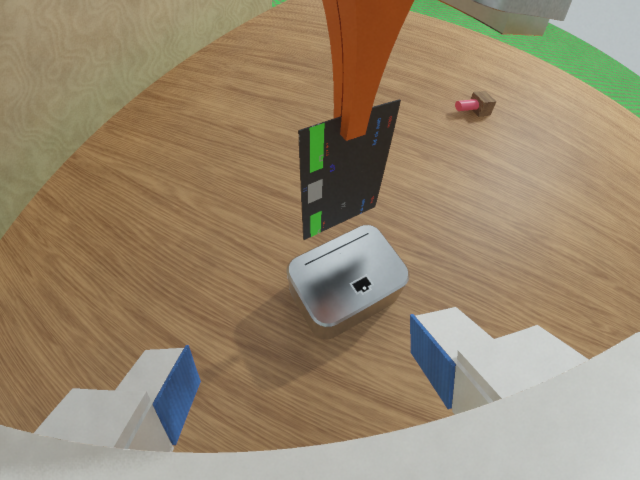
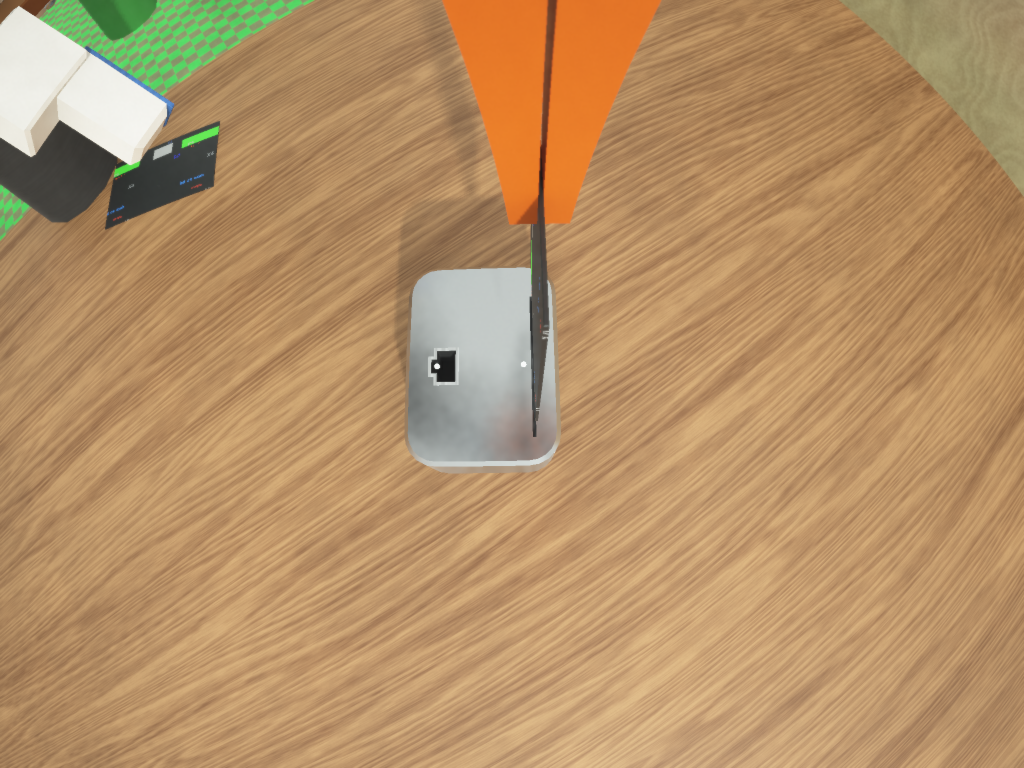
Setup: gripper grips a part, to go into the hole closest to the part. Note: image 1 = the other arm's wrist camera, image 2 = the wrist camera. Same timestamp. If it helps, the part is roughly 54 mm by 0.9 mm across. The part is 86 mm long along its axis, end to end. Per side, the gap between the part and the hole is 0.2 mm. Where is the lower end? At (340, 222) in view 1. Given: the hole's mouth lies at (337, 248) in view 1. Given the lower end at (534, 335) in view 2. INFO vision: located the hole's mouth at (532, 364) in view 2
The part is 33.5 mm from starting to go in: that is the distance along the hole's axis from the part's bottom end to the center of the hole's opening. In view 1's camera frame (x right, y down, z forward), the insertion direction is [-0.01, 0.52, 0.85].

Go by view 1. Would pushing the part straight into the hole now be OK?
Yes. It's lined up and straight, so slide it straight in.
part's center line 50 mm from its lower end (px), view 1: (347, 168)
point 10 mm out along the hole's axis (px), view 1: (338, 241)
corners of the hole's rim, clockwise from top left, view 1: (305, 263), (366, 233), (367, 234), (306, 265)
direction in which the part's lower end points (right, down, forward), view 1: [-0.02, 0.52, 0.85]
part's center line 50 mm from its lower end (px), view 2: (536, 266)
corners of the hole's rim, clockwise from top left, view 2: (529, 299), (532, 299), (536, 434), (532, 434)
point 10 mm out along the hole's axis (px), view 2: (533, 356)
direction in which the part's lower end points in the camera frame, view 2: [0.03, 0.23, 0.97]
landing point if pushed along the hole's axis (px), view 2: (532, 364)
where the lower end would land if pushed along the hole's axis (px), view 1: (337, 248)
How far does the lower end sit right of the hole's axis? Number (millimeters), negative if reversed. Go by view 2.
0.0
